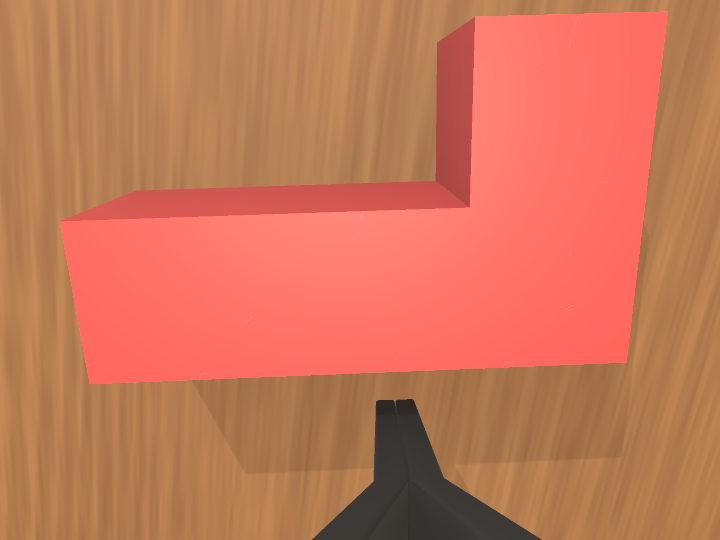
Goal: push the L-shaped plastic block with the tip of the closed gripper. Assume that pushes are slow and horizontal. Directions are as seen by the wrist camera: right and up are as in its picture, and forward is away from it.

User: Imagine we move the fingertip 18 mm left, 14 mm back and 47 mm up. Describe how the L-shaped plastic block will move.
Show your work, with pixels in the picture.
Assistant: The push goes from [395, 444] to [307, 233].
In the picture, it goes mostly up.
The center of mass is at [393, 233].
The push's line passes left of the center of mass.
Pushing up, left of the center of mass, turns it clockwise.
Answer: It slides, and turns clockwise by about 30° (seen from above).
